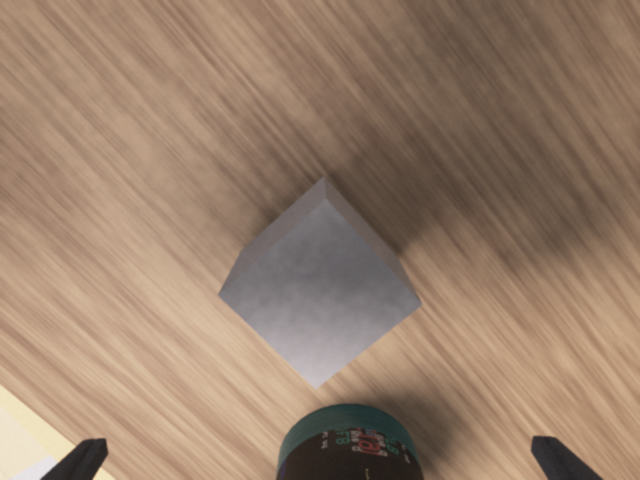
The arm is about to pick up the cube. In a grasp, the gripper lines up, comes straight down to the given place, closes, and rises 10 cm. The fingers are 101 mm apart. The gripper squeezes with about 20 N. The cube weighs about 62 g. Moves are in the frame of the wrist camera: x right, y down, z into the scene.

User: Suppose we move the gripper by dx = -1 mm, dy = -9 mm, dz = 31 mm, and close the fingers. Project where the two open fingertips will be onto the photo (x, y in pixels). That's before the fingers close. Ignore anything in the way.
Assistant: [152, 370] and [482, 368]

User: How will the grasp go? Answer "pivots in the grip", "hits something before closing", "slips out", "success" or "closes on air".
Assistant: slips out
